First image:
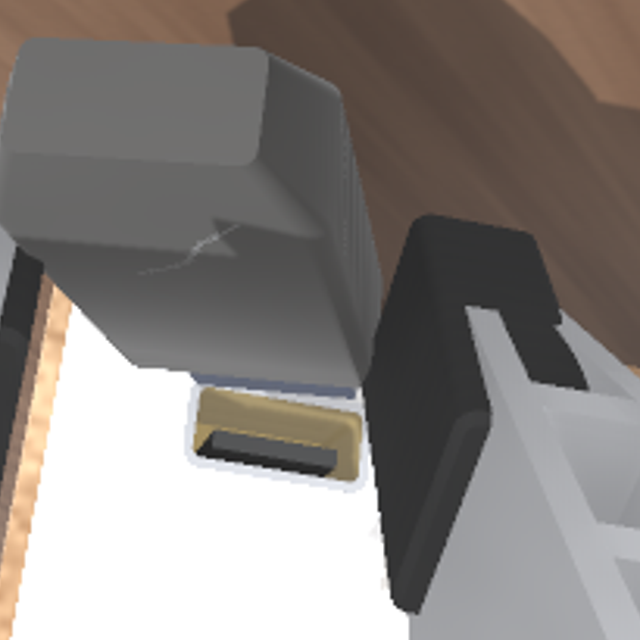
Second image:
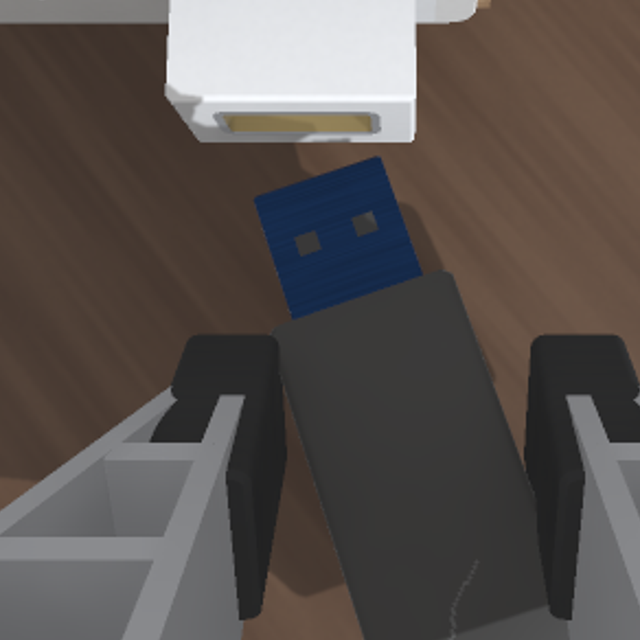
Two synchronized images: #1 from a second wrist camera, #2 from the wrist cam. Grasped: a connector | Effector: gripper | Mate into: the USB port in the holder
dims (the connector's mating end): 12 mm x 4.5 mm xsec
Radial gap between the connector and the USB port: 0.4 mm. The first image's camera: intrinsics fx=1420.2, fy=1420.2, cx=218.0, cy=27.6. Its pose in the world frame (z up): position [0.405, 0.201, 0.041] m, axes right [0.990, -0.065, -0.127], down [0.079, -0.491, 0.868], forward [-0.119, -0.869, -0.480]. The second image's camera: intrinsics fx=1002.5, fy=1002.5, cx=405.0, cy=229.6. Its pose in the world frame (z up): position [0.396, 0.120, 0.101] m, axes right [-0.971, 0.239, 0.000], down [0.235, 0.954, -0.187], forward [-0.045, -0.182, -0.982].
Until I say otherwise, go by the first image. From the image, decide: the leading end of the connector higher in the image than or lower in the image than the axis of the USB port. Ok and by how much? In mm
Higher, 4 mm
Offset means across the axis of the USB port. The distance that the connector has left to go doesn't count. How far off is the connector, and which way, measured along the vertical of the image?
4 mm toward the top
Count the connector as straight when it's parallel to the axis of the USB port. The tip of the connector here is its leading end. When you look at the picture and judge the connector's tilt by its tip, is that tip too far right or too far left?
The tip is too far right.
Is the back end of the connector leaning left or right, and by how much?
Left, 19.6°
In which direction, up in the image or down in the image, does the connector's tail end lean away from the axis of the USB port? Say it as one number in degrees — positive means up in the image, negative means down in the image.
-0.9
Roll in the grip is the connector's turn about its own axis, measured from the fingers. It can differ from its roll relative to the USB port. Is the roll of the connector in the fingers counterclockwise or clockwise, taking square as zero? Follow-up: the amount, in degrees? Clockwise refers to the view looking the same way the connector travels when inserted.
Counterclockwise, 0.6°
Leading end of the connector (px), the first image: [278, 362]
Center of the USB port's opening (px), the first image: [278, 434]
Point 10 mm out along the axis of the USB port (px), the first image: [309, 404]
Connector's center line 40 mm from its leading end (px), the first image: [172, 169]
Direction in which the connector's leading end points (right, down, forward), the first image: [0.17, 0.44, 0.88]
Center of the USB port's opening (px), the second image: [298, 123]
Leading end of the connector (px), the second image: [318, 182]
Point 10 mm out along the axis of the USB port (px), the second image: [296, 235]
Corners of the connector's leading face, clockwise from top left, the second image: [251, 196], [380, 153], [381, 168], [259, 210]
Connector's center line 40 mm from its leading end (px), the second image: [470, 624]
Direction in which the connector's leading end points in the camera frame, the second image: [-0.33, -0.91, 0.23]
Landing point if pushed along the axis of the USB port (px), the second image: [319, 136]
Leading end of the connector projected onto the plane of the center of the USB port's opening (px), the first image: [266, 376]
